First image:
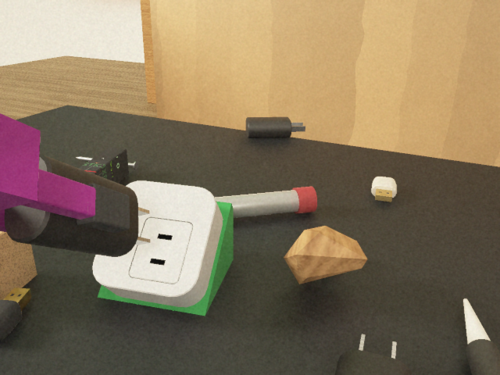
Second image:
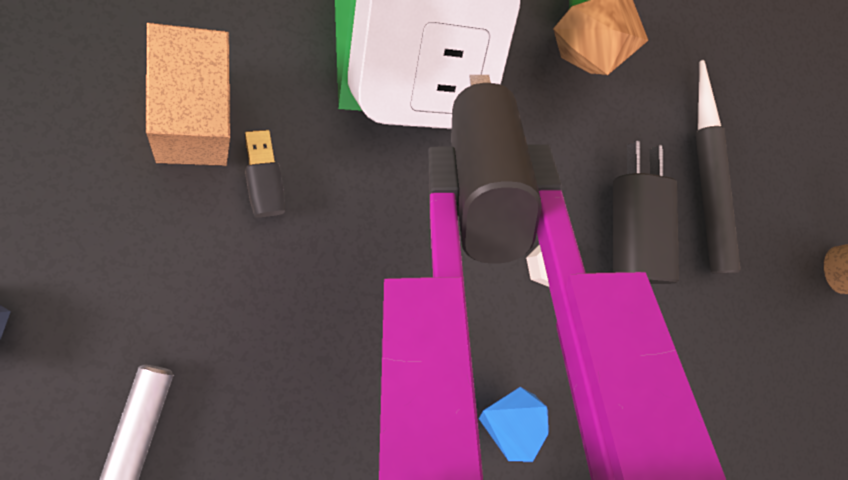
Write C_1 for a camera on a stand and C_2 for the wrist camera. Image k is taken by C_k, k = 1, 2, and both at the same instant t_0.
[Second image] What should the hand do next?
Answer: Tilt the gripped item's rear end 16° to the right and 13° toward the top of the picture, pivoting on its tip. Twist it 13° clockwise, as seen from its rear end. Then slide it straight in.
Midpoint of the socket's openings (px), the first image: (161, 249)
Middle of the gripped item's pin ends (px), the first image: (144, 227)
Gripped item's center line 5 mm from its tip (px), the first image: (137, 225)
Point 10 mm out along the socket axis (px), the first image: (154, 241)
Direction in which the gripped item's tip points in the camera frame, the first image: [0.39, 0.24, 0.89]
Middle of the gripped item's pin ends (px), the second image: (477, 93)
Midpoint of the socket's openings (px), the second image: (450, 71)
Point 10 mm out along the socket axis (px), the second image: (459, 79)
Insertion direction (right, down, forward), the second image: [-0.30, -0.52, 0.80]
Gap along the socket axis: 25.7 mm
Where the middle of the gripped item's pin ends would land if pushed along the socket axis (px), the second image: (450, 70)
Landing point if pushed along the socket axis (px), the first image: (161, 249)
